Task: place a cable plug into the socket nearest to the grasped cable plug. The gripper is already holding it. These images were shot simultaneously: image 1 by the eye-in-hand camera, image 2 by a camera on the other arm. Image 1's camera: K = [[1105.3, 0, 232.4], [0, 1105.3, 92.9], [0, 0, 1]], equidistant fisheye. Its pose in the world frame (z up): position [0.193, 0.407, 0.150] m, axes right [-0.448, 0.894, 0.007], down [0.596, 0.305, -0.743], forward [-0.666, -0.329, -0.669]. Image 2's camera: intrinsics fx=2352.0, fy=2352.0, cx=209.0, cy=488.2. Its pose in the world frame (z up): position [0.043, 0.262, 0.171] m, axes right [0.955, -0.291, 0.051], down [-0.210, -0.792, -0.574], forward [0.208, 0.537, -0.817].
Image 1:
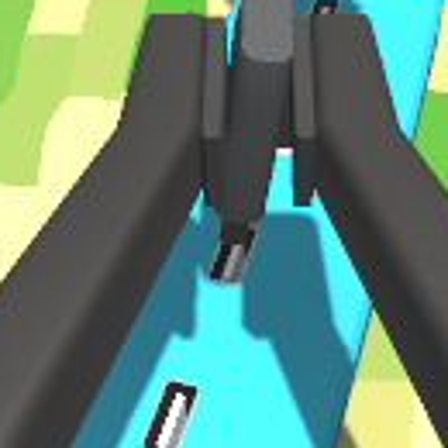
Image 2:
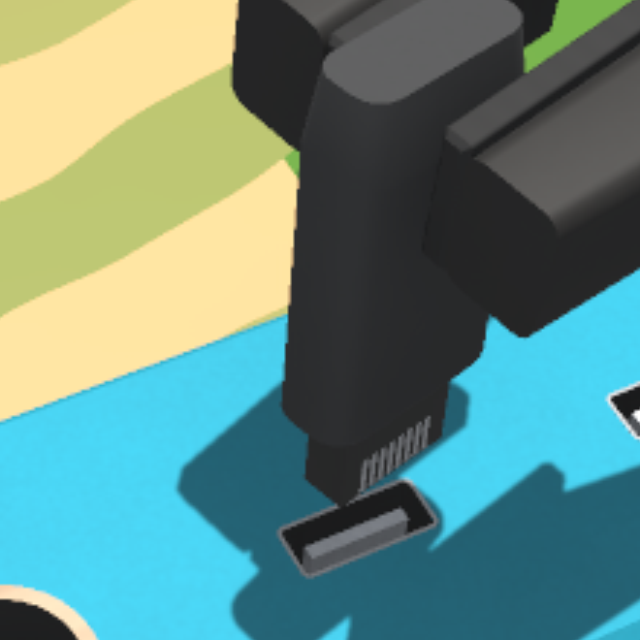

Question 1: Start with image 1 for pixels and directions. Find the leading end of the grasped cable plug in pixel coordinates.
x=233, y=215
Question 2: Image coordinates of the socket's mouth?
x=233, y=253
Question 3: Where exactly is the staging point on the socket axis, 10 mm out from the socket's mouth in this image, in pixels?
x=233, y=211
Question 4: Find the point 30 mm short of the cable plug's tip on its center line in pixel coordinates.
x=257, y=75
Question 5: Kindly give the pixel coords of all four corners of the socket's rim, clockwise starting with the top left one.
x=229, y=223, x=257, y=229, x=237, y=284, x=208, y=278
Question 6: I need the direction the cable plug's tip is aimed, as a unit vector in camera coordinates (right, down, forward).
[-0.11, 0.69, 0.71]
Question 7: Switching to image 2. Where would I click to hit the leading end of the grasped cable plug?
x=373, y=459
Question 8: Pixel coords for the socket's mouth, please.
x=357, y=527
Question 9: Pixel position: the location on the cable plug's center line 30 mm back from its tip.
x=409, y=159
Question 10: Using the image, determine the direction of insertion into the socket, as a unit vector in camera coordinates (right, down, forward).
[-0.05, 0.57, 0.82]
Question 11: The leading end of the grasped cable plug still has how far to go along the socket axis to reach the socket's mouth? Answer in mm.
9.2 mm
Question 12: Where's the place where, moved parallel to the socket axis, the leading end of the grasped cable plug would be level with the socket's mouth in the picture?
x=360, y=526
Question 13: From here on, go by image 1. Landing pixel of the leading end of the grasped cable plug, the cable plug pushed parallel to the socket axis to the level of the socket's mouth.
x=232, y=254
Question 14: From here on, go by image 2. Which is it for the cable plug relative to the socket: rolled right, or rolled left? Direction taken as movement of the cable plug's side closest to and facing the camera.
Right
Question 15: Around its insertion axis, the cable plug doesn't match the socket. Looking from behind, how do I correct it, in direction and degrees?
Clockwise by 15°
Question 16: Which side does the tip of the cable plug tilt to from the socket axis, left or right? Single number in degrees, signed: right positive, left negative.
2
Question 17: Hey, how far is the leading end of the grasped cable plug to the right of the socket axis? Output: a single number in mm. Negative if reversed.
0.2
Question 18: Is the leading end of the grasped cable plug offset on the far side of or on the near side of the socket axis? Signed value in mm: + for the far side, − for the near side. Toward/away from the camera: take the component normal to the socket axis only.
0.2
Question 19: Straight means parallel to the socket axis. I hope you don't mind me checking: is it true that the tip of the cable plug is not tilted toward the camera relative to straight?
No
